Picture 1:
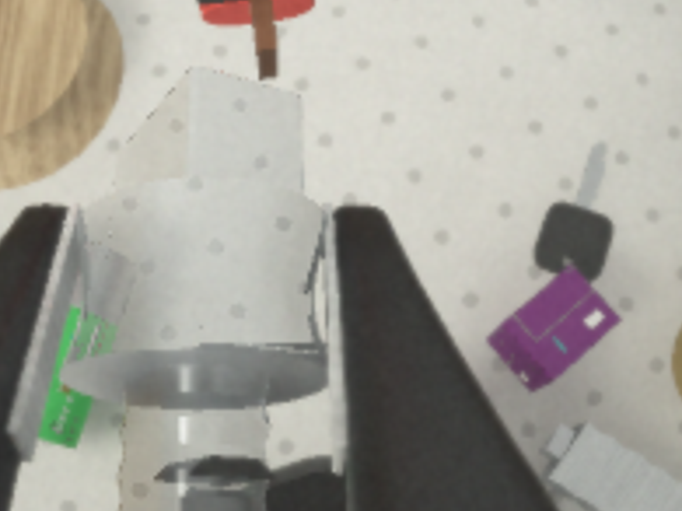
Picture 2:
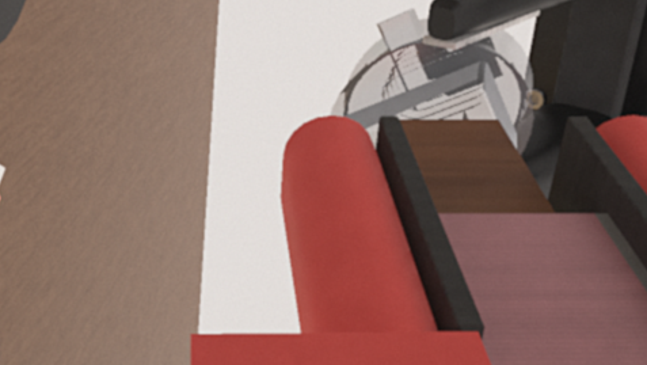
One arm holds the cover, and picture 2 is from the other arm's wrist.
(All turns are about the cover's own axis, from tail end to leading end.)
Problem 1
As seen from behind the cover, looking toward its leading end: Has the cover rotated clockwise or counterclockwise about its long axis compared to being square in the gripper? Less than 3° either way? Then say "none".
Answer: clockwise
